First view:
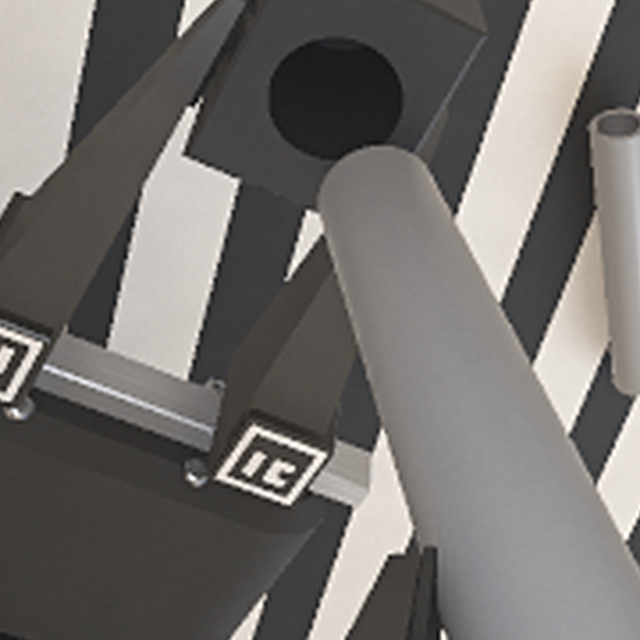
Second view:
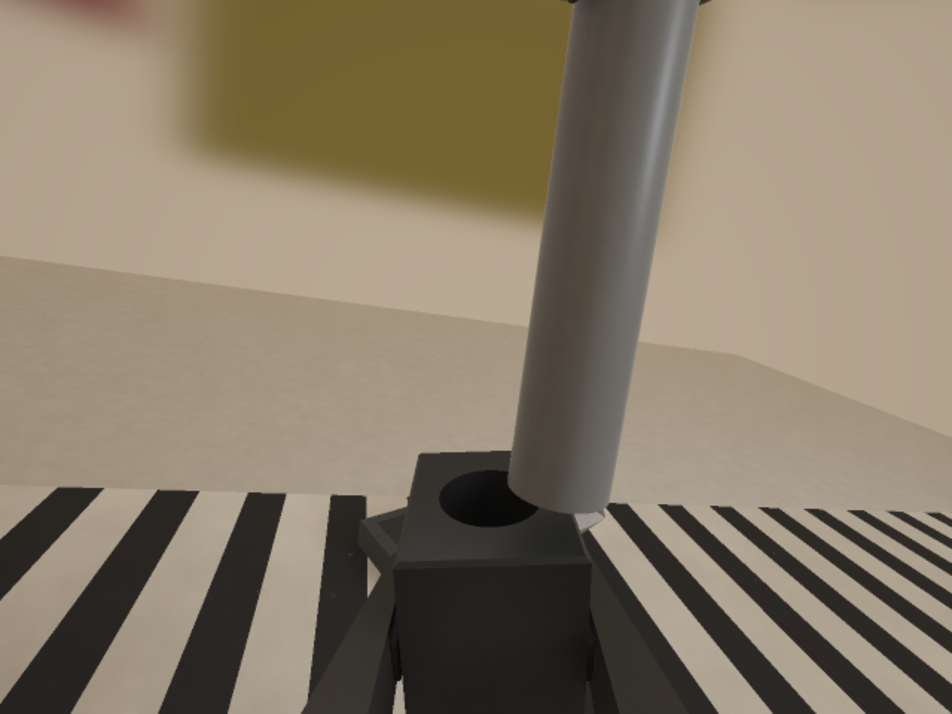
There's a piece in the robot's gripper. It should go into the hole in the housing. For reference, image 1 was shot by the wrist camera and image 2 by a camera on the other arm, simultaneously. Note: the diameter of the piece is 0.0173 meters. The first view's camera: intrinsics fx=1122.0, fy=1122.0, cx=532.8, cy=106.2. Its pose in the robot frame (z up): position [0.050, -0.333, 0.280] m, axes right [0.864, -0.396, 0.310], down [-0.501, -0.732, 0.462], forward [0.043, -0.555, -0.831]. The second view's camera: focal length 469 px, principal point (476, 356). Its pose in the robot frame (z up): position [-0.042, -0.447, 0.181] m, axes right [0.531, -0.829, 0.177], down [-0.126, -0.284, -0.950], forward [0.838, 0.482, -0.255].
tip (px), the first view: (377, 199)
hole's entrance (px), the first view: (336, 100)
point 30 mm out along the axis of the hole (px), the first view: (330, 194)
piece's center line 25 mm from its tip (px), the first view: (412, 285)
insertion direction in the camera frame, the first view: [-0.14, -0.39, 0.91]
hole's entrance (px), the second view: (490, 495)
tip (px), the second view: (557, 488)
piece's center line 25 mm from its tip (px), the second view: (580, 344)
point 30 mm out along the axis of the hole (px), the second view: (487, 345)
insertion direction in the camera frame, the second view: [0.03, 0.96, 0.27]
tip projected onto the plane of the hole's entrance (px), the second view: (557, 521)
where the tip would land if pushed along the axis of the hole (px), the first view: (376, 179)

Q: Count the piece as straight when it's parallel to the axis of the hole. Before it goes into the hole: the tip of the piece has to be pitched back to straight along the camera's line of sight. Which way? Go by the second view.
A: Away from the lens

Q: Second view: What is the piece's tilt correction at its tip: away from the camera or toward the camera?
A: The tip needs 6° away from the camera.

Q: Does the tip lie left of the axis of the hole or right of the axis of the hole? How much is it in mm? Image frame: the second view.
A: 12 mm right

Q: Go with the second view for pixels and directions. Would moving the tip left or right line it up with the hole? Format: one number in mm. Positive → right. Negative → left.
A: -12

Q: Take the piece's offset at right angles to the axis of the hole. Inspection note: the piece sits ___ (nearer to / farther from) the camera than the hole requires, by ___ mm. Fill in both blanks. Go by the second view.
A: Nearer to, 8 mm

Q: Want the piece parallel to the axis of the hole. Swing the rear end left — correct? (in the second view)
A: yes

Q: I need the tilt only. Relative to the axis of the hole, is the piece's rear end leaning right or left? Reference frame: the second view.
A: right
